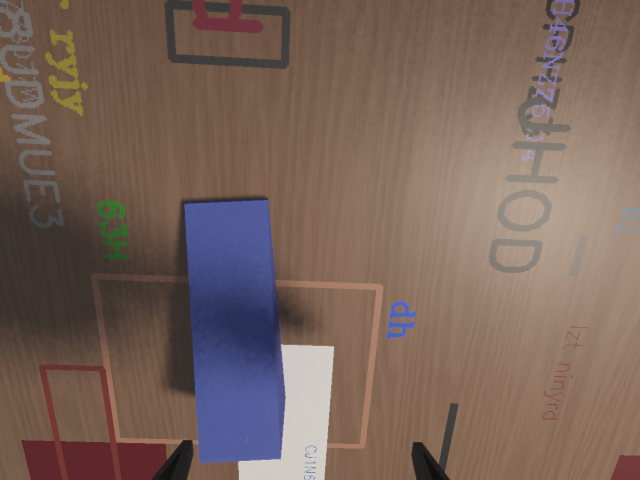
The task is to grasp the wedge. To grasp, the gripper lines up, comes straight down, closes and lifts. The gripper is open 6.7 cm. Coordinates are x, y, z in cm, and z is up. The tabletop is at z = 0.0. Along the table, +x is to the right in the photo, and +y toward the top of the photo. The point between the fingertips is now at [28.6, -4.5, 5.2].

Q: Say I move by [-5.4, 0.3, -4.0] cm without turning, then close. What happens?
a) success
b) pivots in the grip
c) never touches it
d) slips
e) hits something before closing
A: e

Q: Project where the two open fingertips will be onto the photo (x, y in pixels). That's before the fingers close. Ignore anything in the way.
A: [75, 359] and [251, 361]

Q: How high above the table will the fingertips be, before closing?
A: 1.2 cm
